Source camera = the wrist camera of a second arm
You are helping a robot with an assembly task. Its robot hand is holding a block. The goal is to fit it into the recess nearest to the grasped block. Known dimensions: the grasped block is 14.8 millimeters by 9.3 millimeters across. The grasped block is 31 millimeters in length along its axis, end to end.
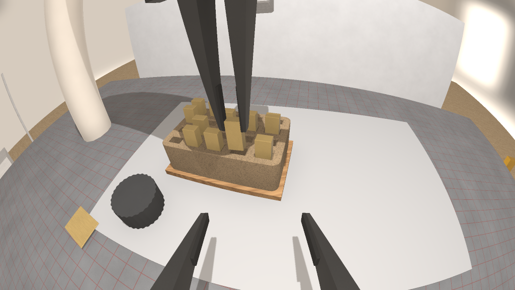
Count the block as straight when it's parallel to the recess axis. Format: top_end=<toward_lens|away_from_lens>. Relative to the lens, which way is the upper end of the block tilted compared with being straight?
top_end=away_from_lens
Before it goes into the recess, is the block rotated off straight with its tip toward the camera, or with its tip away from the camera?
It's rotated with its tip toward the camera.
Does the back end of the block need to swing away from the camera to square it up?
No
